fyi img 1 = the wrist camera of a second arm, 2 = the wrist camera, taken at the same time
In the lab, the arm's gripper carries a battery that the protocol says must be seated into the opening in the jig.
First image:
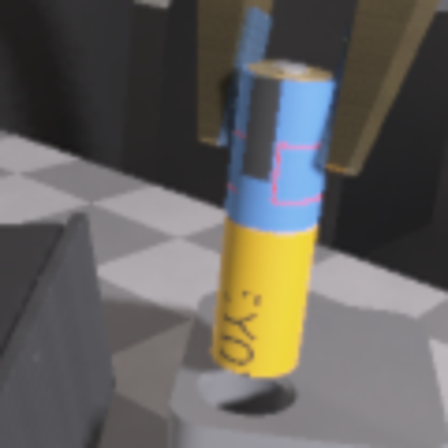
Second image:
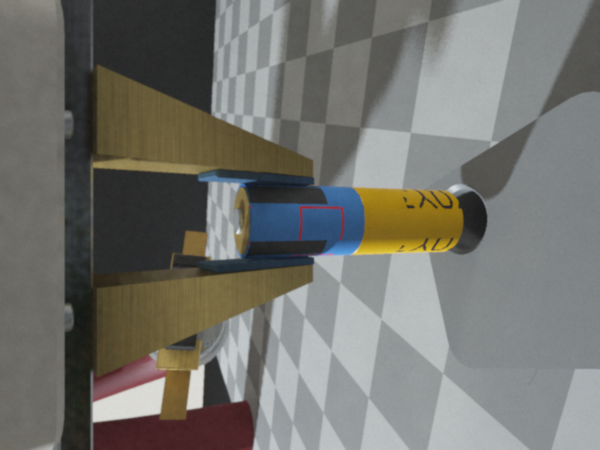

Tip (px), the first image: (254,356)
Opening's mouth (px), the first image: (246,388)
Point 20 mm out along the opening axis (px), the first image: (255,316)
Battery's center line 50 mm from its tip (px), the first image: (278,158)
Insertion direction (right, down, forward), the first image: [-0.13, 0.90, 0.42]
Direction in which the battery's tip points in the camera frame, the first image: [-0.13, 0.90, 0.42]
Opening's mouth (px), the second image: (459,219)
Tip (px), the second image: (441,220)
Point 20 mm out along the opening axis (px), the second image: (412,219)
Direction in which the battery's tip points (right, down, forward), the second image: [0.93, 0.00, 0.37]
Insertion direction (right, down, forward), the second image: [0.93, 0.00, 0.37]
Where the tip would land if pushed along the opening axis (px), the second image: (461,220)
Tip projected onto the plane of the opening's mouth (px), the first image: (250,387)
